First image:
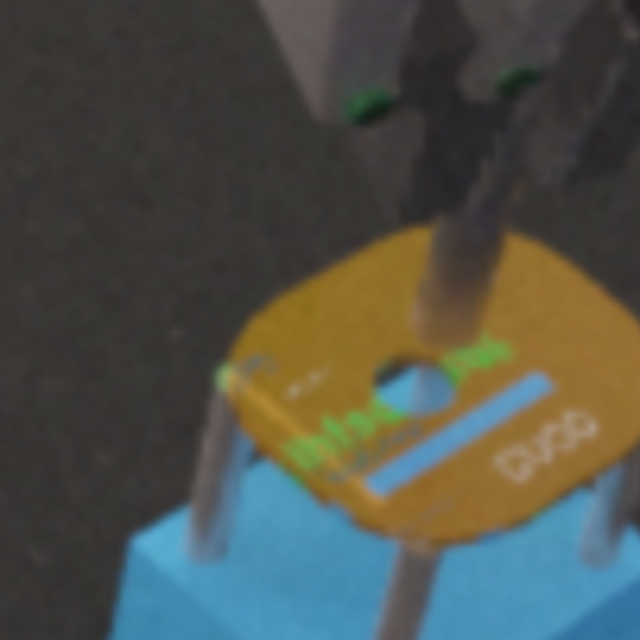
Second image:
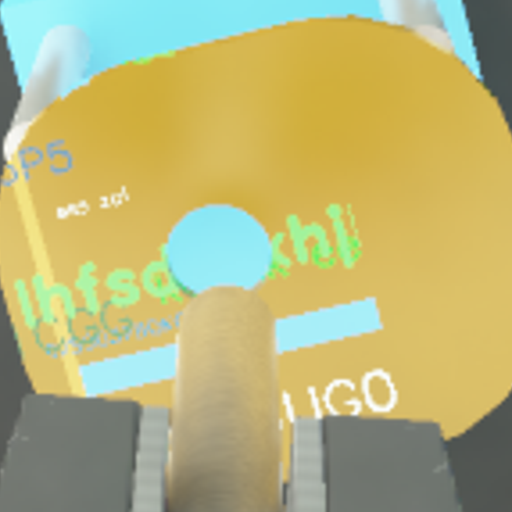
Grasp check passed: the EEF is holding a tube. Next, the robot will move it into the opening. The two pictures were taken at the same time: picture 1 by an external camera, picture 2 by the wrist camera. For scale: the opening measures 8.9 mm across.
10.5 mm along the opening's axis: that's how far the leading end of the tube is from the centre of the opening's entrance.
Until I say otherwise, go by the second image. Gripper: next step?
Move the tube 0.8 mm left and 1.5 mm toward the camera. Then guide it straight in.
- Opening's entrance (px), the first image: (415, 383)
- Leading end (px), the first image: (445, 326)
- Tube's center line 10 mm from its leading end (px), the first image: (462, 263)
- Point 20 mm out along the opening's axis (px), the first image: (447, 258)
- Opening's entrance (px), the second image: (218, 256)
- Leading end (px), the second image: (227, 330)
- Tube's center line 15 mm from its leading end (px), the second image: (225, 430)
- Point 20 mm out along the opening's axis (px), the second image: (215, 371)
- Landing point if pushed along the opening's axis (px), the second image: (228, 273)
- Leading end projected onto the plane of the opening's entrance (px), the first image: (428, 390)
